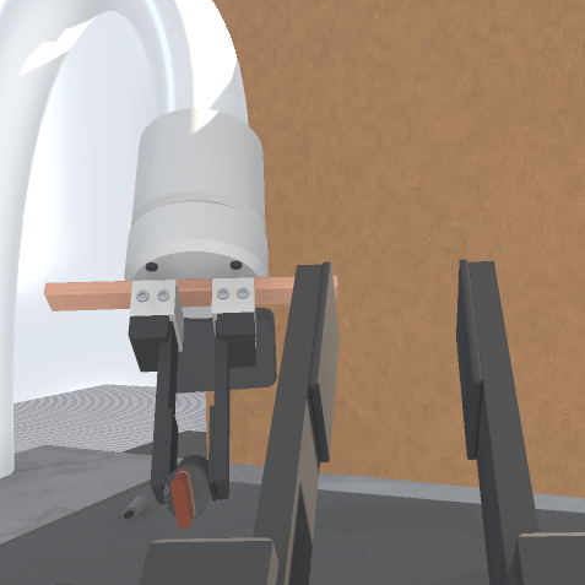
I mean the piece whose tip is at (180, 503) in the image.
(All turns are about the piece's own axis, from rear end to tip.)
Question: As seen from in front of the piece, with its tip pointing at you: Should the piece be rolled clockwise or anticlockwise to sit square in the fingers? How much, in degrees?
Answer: Clockwise, 9 degrees
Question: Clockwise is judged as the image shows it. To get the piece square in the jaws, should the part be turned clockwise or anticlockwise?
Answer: Clockwise
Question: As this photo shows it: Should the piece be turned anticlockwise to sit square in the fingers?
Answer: No
